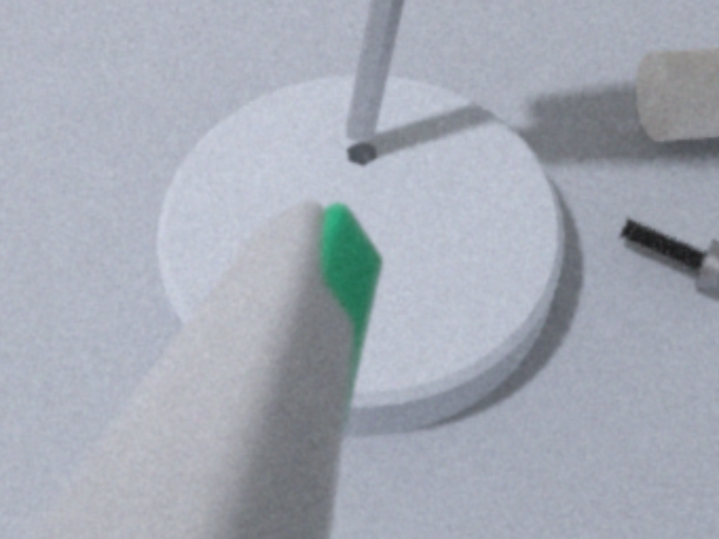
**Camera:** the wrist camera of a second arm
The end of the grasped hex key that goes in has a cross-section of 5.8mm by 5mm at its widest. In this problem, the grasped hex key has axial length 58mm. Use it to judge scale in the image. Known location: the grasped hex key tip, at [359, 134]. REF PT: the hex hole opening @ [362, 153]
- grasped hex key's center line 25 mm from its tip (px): [382, 21]
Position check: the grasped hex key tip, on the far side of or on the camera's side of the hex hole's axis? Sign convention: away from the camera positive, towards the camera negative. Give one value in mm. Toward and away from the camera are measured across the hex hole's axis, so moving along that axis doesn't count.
1
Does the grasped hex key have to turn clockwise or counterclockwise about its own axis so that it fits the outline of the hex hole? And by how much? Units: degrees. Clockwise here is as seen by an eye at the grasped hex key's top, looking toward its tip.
0°
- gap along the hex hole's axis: 4 mm
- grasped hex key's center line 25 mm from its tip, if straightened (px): [362, 34]
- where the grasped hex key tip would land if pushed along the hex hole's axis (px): [358, 149]
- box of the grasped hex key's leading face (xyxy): [345, 125, 373, 143]
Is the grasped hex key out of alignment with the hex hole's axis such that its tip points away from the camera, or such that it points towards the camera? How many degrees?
towards, 9°
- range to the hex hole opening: 16.9 cm
